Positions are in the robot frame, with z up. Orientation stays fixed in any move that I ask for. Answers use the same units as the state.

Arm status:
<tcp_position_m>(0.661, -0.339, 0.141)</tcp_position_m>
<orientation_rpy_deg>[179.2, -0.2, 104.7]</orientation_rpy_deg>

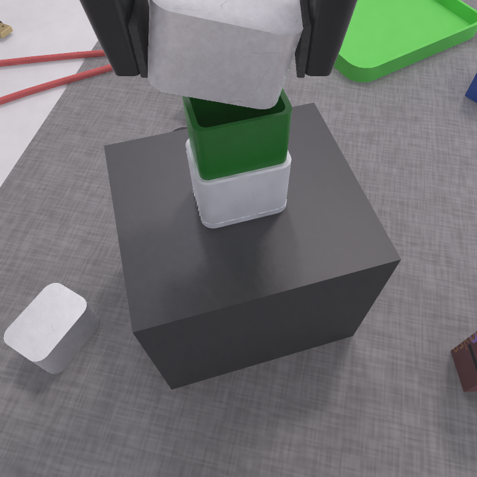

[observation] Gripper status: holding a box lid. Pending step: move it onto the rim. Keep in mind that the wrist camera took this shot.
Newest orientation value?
[179.2, -0.2, 104.7]

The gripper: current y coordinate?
-0.339 m
